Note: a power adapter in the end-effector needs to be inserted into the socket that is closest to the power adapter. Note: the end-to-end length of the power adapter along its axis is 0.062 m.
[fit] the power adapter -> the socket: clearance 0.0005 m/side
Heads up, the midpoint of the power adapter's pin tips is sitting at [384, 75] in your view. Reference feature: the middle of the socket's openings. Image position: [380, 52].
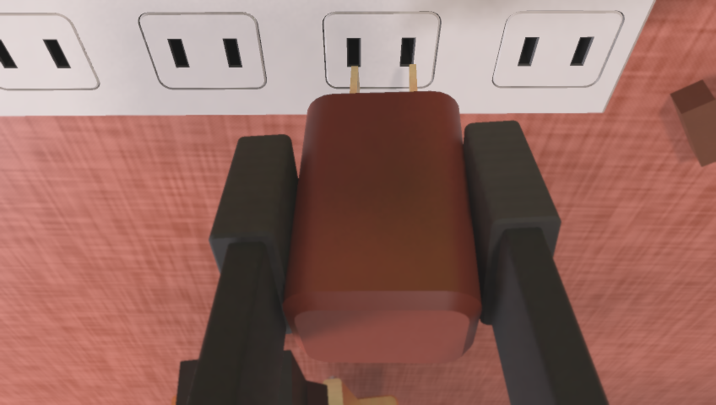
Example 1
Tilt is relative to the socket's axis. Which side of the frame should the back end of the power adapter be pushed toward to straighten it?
Right

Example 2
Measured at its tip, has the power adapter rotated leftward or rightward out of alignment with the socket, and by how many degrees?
Rightward, 3°

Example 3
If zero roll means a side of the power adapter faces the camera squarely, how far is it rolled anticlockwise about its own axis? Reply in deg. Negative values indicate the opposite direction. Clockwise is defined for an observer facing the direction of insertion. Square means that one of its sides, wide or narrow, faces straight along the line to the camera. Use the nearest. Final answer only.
2

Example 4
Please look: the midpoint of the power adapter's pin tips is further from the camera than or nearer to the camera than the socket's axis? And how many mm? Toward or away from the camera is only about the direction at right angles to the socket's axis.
0.7 mm nearer

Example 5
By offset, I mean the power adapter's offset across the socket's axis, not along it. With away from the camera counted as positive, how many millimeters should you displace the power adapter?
0.7 mm

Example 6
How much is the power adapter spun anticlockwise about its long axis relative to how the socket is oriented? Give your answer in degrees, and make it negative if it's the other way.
4

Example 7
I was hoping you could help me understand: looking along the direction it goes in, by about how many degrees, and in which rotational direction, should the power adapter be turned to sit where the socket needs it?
4° clockwise

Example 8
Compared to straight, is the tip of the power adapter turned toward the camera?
Yes

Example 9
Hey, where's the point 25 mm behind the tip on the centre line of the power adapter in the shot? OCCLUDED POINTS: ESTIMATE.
[383, 159]

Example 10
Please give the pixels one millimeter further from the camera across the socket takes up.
3.6

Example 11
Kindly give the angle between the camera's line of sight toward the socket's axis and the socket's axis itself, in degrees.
36

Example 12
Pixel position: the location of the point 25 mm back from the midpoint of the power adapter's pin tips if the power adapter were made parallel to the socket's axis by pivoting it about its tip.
[389, 155]

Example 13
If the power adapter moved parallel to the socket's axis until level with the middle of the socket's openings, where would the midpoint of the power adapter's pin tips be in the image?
[382, 50]
